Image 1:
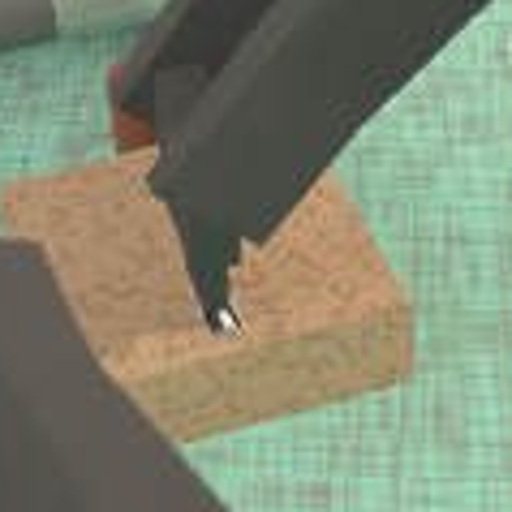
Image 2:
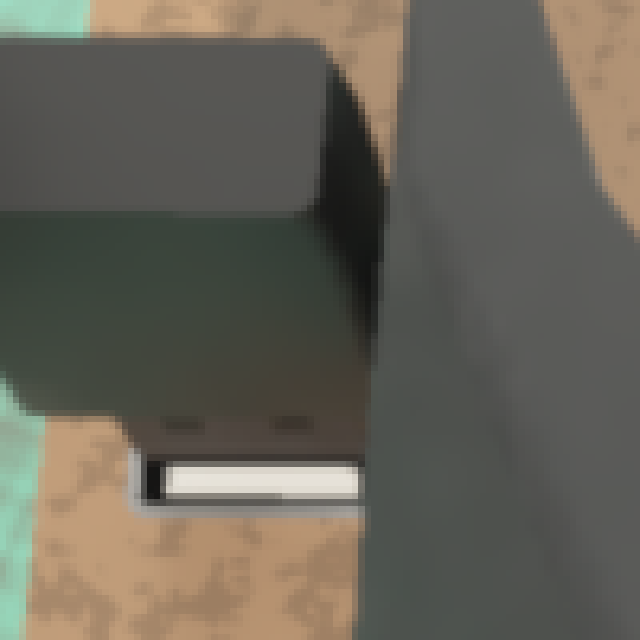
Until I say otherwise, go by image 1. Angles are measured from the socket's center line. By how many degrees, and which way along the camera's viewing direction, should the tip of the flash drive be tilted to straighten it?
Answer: 6° toward the camera
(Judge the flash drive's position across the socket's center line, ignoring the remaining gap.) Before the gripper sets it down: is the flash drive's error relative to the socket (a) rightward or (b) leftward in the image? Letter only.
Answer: b
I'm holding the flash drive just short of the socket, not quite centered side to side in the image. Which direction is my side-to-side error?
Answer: Leftward.
